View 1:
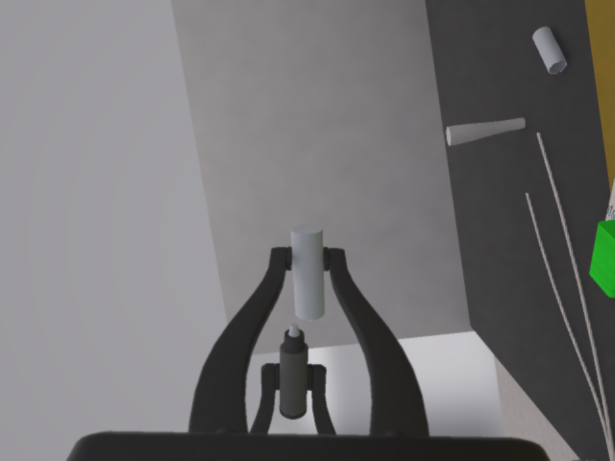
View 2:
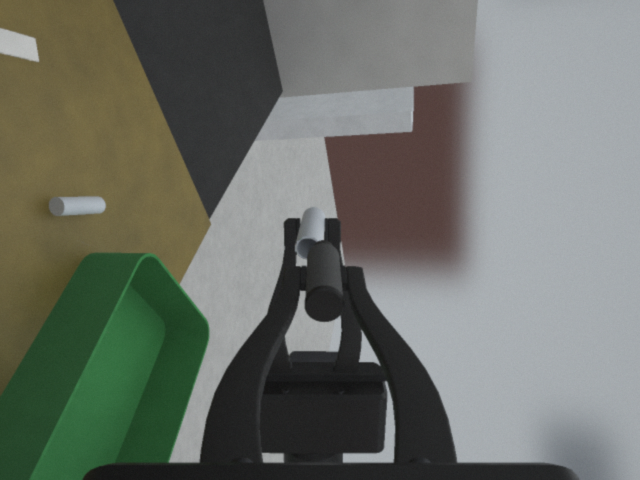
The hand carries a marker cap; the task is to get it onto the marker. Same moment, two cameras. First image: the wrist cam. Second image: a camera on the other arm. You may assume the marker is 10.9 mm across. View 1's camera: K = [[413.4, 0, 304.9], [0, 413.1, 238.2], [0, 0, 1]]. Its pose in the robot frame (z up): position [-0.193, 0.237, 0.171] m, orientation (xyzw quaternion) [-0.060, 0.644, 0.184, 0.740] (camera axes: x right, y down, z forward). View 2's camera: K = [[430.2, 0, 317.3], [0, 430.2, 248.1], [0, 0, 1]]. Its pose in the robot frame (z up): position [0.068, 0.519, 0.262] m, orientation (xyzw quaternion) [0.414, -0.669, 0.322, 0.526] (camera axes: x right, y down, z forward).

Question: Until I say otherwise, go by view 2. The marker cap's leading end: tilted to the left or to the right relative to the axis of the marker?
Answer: left
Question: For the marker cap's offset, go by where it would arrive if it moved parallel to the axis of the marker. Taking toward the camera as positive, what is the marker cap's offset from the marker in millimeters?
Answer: -7.4 mm
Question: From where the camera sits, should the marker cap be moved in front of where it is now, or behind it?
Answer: in front
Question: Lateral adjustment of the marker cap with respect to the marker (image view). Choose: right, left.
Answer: Right
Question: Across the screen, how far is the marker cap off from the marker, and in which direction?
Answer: 7.2 mm to the left
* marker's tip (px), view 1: (294, 324)
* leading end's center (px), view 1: (310, 313)
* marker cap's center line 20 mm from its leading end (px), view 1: (308, 273)
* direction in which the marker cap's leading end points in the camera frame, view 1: [0.04, 0.94, 0.35]
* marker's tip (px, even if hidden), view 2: (322, 244)
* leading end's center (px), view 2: (308, 248)
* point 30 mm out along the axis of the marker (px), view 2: (322, 220)
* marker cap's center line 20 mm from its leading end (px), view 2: (311, 232)
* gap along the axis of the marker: 1.10 cm
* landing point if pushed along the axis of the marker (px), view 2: (307, 258)
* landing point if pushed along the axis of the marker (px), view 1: (309, 333)
